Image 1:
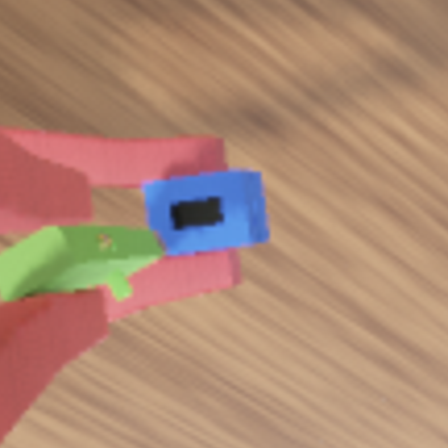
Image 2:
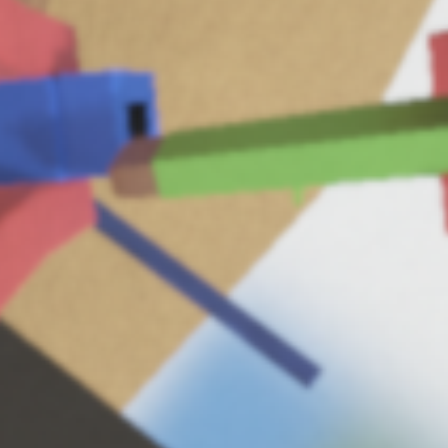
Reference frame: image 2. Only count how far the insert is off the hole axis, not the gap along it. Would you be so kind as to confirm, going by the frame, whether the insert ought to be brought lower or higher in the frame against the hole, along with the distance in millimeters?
Higher, 7 mm
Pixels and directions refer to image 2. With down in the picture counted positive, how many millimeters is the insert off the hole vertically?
7 mm
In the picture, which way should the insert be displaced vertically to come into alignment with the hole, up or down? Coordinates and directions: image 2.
Up
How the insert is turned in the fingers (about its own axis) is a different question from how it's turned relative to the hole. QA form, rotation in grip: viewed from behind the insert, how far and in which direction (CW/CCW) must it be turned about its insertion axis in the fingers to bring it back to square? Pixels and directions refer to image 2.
22° CW
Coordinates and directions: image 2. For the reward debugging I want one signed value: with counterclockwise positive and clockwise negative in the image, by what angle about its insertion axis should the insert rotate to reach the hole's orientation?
-22°
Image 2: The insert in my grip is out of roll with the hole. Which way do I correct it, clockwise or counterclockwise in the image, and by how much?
Clockwise, by 22°.
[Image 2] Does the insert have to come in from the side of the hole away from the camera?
No
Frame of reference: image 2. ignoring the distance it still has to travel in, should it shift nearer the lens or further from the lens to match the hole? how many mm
further from the lens, 12 mm
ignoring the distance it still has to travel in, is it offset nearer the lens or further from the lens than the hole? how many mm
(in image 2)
nearer the lens, 12 mm
